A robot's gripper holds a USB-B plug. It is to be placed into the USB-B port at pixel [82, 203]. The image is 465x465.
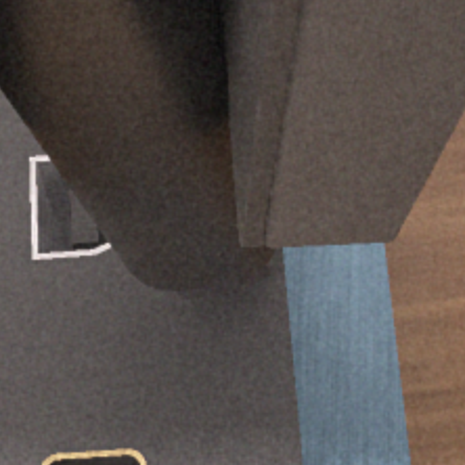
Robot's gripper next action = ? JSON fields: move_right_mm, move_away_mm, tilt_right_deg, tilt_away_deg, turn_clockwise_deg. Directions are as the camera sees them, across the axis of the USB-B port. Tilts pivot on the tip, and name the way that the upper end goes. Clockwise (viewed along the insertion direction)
{"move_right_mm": -10.5, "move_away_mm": 7.3, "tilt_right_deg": 8, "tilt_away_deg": 2, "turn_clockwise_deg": 0}

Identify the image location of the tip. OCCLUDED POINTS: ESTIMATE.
(223,248)

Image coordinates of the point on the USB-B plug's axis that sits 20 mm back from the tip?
(176,155)

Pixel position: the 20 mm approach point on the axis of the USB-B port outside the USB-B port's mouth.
(48,91)

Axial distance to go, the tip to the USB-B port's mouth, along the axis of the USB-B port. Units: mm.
1.9 mm

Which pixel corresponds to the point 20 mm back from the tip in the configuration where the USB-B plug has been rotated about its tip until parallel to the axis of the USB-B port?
(212,138)

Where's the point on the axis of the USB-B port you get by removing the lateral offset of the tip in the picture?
(79,194)

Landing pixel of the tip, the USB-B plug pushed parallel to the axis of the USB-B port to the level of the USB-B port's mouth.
(224,257)
